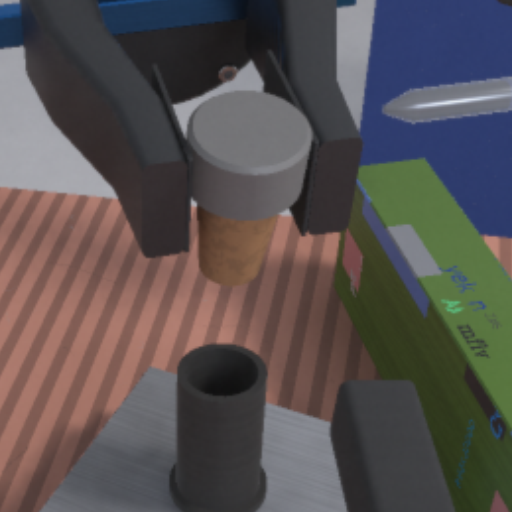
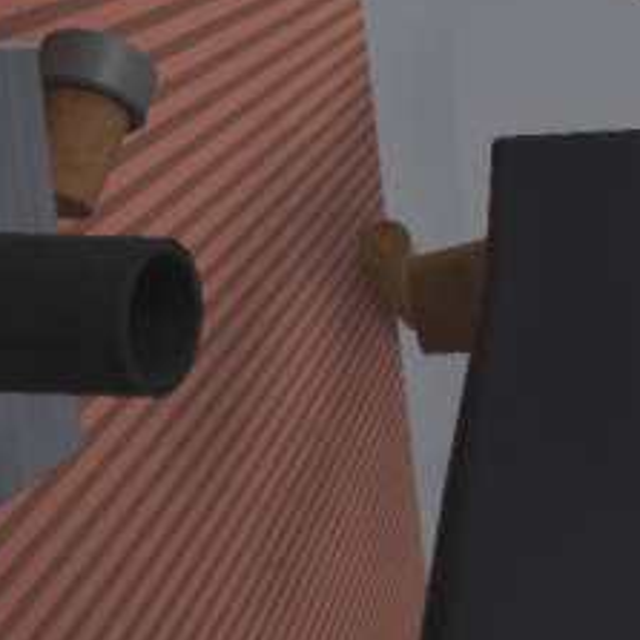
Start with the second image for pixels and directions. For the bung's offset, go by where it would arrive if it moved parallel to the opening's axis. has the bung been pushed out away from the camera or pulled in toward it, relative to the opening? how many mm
pushed out away from the camera, 1.9 mm

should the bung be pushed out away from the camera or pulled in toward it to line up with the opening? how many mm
pulled in toward the camera, 1.9 mm

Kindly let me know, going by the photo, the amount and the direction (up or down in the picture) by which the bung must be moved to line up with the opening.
Down, 2.4 mm

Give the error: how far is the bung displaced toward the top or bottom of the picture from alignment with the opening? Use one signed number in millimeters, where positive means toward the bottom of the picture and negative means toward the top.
-2.4 mm

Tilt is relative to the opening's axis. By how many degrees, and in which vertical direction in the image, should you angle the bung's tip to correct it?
11° up

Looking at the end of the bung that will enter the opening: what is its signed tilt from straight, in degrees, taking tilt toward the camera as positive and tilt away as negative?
6°

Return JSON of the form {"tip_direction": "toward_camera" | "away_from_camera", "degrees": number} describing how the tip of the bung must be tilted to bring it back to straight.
{"tip_direction": "away_from_camera", "degrees": 6}
